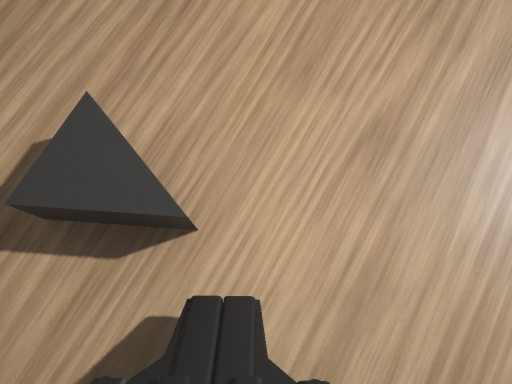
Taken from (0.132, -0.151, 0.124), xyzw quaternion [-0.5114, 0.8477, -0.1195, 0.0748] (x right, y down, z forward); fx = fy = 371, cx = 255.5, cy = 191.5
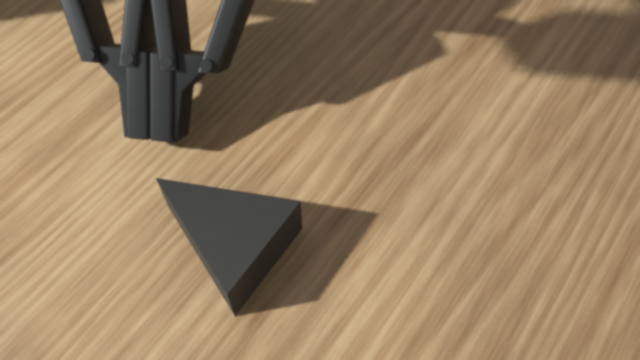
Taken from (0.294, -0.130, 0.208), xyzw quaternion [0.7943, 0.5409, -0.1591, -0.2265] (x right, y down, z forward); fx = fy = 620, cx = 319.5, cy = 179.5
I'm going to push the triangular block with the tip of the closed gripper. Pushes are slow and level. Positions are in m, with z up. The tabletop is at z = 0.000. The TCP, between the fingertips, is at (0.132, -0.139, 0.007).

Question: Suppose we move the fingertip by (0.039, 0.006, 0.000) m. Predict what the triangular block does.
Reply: It slides, and turns counterclockwise by about 15° (seen from above).

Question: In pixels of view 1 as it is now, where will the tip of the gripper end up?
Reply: (153, 216)

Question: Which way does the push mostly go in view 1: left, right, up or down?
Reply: up

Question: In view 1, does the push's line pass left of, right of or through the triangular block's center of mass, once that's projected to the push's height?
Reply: Right of it

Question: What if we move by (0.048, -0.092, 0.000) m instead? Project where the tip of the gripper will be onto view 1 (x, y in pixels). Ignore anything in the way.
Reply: (393, 70)
